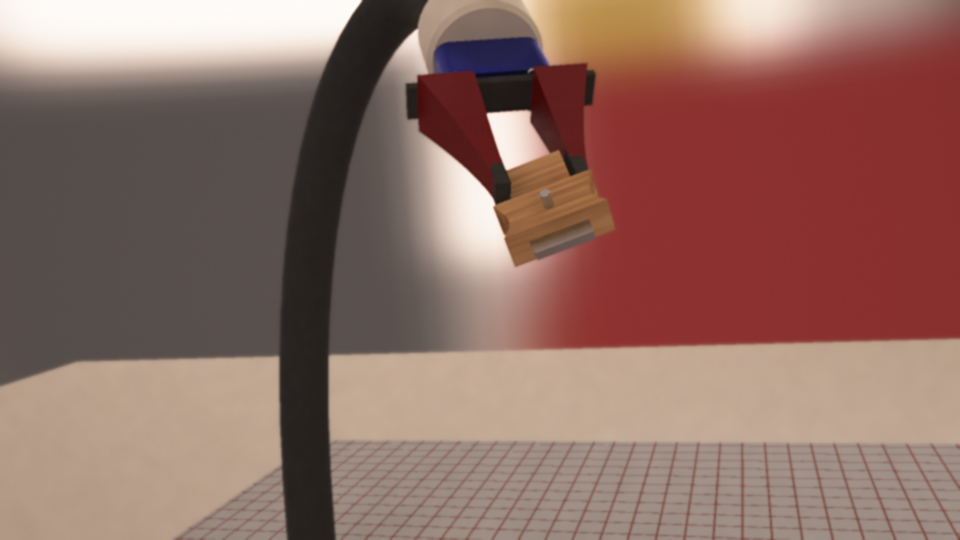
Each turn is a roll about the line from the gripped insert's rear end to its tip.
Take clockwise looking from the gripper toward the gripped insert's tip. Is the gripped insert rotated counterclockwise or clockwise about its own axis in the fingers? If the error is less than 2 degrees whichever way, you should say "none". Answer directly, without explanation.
clockwise

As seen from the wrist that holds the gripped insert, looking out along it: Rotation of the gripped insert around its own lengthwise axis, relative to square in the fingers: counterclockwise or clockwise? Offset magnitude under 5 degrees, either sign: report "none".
clockwise

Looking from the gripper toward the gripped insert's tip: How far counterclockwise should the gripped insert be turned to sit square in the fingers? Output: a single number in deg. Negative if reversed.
+19
